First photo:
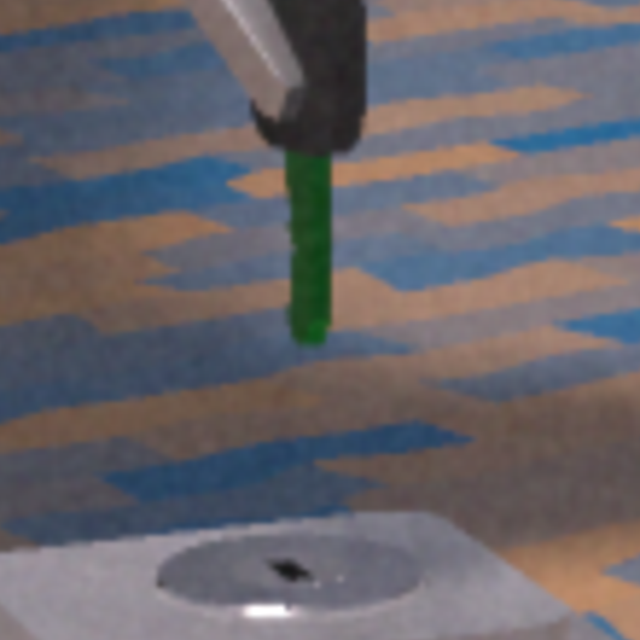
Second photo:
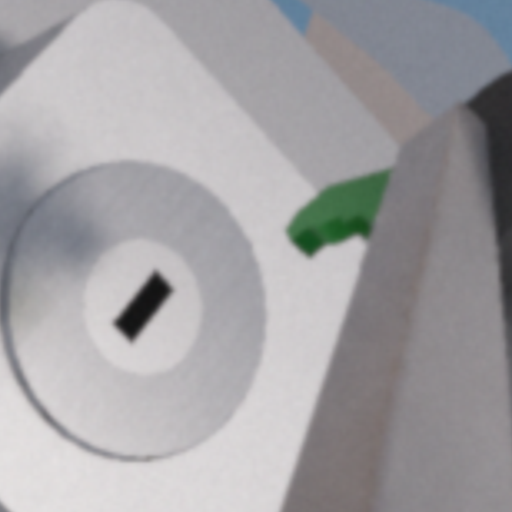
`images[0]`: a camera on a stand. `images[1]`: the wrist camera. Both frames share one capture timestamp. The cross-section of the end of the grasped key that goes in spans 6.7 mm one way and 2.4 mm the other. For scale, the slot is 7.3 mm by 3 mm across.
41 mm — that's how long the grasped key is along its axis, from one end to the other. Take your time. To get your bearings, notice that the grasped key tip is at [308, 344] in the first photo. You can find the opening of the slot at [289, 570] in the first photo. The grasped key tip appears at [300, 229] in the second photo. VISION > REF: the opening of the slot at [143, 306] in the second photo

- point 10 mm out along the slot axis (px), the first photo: [288, 478]
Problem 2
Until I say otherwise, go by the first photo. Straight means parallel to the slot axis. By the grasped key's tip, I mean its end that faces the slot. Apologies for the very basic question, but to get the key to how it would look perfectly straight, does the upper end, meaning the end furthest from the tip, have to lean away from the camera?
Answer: No
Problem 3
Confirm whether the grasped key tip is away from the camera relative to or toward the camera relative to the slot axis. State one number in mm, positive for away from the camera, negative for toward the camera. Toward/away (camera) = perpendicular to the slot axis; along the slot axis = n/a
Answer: -3
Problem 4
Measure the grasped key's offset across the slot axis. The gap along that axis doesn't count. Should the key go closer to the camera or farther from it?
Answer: Farther
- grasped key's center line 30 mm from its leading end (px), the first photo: [305, 53]
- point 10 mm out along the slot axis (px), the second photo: [197, 291]
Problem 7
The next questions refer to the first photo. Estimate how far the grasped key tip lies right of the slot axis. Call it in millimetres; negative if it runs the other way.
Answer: 2
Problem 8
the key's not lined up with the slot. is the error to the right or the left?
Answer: to the right
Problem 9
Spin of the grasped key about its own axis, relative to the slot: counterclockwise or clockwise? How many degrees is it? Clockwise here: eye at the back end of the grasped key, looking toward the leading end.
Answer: counterclockwise, 5°
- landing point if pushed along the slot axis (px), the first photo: [311, 578]
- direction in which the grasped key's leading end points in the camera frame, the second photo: [-0.52, 0.25, 0.82]
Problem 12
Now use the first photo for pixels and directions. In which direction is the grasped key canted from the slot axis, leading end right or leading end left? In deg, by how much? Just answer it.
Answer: 0°
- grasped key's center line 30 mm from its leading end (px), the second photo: [493, 180]
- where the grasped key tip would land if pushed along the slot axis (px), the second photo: [155, 272]
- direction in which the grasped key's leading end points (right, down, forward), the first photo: [0.01, 0.99, 0.12]
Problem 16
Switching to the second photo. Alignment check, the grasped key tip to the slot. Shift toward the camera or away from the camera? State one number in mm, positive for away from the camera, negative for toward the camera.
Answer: -2
